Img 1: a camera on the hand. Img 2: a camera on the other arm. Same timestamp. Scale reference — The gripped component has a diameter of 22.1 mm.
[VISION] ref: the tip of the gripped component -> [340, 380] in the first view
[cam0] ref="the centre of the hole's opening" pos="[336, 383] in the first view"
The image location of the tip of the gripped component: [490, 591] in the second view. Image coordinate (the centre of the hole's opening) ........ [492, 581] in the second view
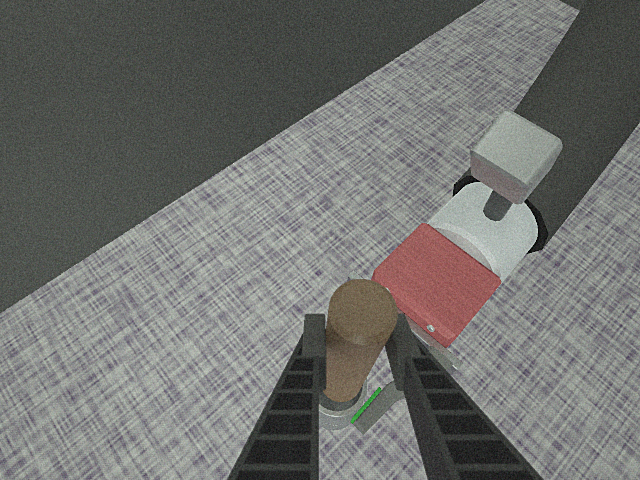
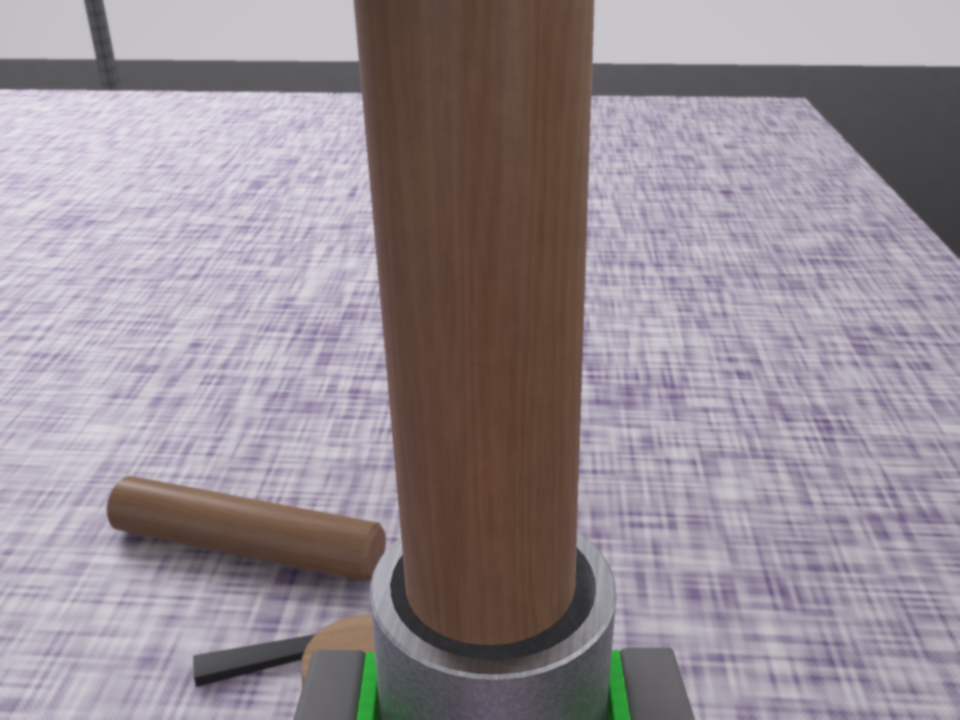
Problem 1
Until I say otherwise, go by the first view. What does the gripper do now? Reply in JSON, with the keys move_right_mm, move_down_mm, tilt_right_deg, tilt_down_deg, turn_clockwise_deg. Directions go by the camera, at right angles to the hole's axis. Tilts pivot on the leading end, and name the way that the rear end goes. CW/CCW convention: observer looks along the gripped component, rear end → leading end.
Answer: {"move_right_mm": -1.9, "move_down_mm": 1.5, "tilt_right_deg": -1, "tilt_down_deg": 0, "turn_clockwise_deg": 0}
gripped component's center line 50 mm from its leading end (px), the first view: [348, 357]
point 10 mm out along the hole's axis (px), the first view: [337, 380]
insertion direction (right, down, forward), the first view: [0.00, 0.49, 0.87]
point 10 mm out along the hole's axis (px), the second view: [492, 522]
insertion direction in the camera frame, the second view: [0.01, 0.88, 0.48]
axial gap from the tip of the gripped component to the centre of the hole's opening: 0 mm
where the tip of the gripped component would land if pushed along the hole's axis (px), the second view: [490, 593]
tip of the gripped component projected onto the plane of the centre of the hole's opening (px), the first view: [340, 381]

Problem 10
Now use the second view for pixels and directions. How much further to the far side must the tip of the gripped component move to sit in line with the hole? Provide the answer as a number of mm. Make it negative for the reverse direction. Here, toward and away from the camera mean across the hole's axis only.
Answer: 2

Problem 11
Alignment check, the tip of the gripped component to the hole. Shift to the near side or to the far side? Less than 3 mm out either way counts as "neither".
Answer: neither
